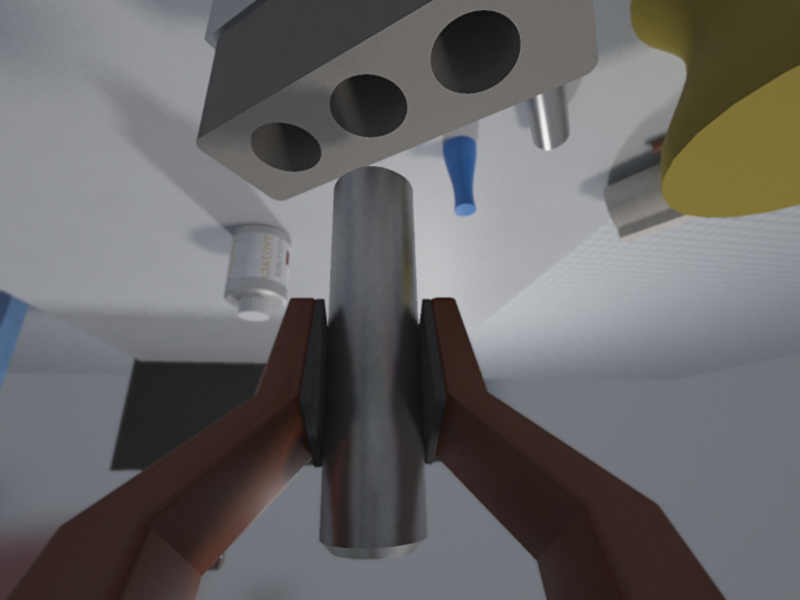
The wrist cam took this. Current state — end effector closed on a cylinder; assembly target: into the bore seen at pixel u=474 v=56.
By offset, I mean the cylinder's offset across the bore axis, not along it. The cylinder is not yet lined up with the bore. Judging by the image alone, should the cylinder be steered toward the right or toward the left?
Toward the right

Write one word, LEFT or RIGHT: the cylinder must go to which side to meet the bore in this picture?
RIGHT

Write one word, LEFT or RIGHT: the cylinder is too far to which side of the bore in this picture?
LEFT

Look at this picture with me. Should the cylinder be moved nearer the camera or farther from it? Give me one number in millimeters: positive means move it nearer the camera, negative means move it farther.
+16.2 mm

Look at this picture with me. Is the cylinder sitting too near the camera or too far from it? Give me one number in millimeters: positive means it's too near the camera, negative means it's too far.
-16.2 mm
